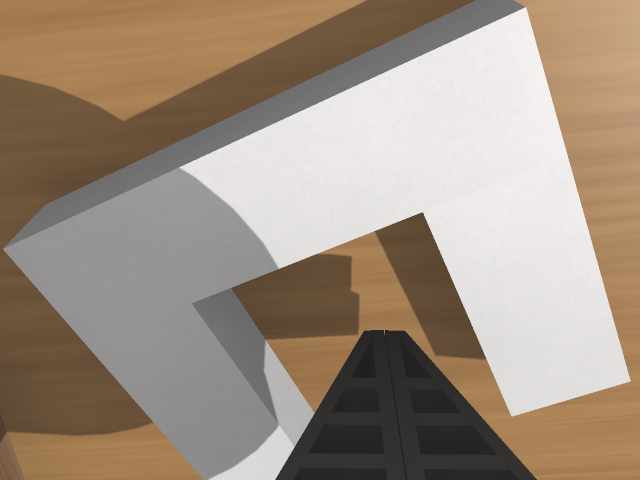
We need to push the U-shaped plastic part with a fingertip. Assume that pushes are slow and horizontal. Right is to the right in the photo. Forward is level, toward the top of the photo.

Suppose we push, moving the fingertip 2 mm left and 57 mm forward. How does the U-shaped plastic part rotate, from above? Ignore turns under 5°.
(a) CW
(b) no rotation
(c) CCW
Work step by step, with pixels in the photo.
The push goes from (383, 351) to (388, 58).
In the photo, it goes mostly up.
The center of mass is at (322, 269). Projected to the push's height, it's at (322, 276).
The push's line passes right of the center of mass.
Pushing up, right of the center of mass, turns it counterclockwise.
Answer: c
